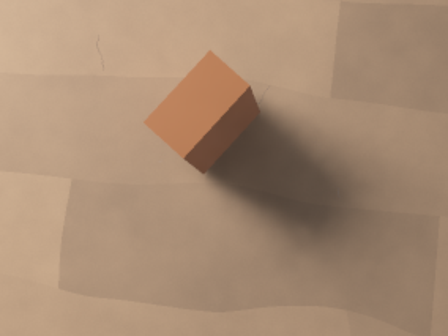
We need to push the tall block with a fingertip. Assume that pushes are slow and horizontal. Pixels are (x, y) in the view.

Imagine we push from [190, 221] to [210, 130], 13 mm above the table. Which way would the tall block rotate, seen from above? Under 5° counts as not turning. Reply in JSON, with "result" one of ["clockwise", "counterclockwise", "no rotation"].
{"result": "no rotation"}
